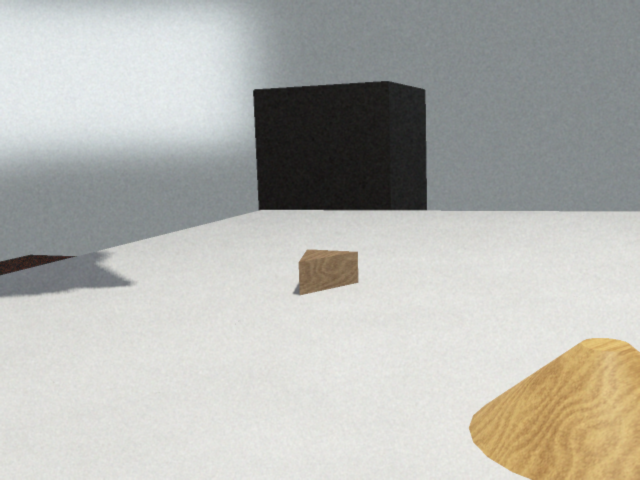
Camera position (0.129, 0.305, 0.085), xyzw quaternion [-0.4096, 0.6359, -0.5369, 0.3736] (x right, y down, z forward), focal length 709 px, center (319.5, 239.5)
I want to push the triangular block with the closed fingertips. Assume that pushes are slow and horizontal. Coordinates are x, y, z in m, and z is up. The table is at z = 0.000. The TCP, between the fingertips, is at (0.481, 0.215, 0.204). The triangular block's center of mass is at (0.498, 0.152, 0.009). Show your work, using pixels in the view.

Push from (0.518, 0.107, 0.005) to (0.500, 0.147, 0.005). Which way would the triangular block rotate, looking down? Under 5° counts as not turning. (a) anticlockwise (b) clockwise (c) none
Center of mass: (322, 269)
Path: (377, 263) to (328, 275)
Looking along the push, its line passes 0.001 m right of the center of mass.
That leaves almost no lever to turn it.
Answer: c
